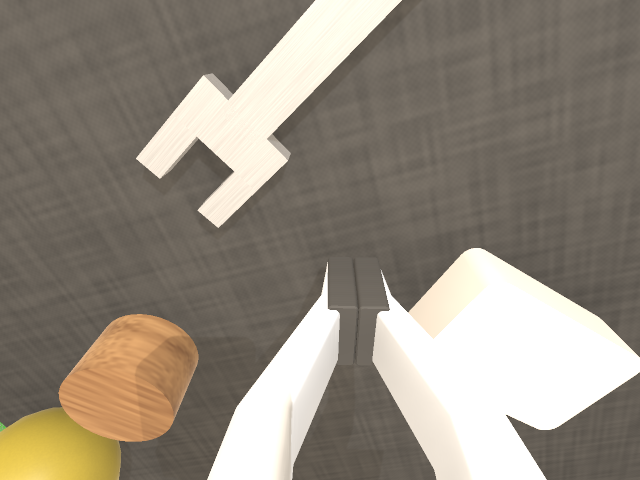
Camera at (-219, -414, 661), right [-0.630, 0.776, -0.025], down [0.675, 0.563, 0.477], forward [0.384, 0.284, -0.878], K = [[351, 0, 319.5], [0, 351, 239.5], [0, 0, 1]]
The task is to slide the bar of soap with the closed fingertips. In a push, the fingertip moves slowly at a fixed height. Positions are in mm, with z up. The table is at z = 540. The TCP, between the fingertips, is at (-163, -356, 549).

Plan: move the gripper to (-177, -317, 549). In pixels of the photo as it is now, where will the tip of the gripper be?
(447, 313)

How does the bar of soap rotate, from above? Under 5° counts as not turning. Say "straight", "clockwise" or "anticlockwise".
straight

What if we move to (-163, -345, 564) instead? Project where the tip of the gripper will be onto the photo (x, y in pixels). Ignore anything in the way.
(377, 325)

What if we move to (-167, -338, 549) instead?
(392, 301)
